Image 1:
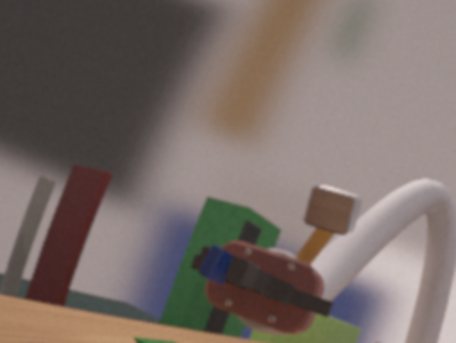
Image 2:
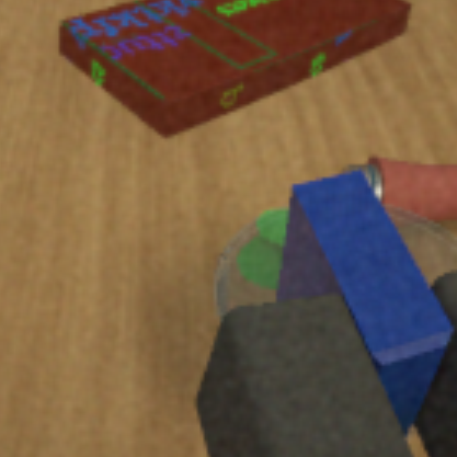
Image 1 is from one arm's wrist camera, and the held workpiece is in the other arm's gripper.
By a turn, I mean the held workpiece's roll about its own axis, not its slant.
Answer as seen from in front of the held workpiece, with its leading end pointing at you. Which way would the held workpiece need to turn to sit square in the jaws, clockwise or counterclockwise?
Counterclockwise
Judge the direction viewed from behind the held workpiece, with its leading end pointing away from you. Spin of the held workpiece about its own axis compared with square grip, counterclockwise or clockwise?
Counterclockwise
